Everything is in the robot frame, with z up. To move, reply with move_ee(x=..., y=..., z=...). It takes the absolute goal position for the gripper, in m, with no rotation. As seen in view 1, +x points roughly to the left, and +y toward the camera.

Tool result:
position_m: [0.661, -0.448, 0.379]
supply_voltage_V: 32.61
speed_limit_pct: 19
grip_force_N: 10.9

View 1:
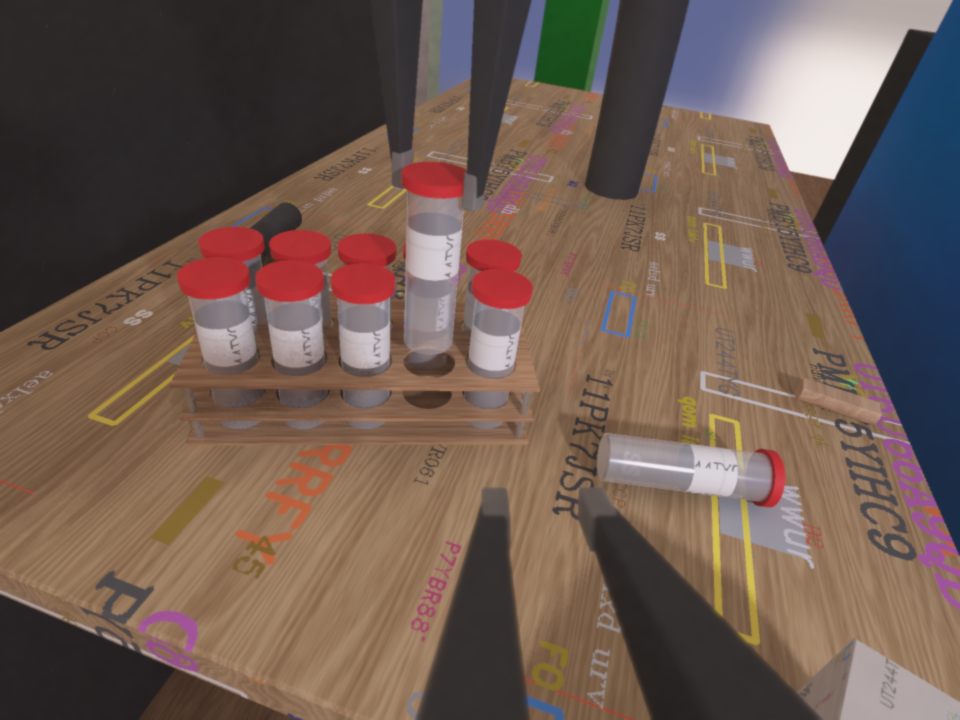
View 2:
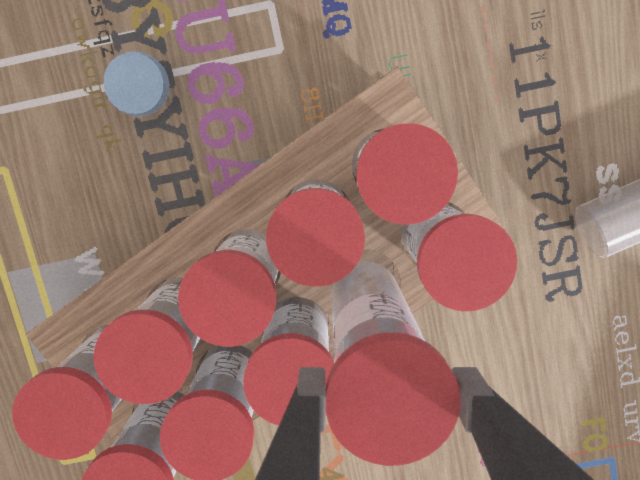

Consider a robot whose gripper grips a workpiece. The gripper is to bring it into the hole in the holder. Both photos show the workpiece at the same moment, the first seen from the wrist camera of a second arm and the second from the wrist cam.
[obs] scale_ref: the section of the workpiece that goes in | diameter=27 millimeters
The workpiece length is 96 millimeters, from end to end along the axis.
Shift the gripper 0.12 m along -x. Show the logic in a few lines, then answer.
Now at [0.661, -0.448, 0.379]
Move by [-0.120, 0.000, 0.000]
x: 0.661 - 0.120 = 0.541
y: -0.448 + 0.000 = -0.448
z: 0.379 + 0.000 = 0.379
So: move_ee(x=0.541, y=-0.448, z=0.379)
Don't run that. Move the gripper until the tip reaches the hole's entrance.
move_ee(x=0.660, y=-0.447, z=0.365)
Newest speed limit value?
19%
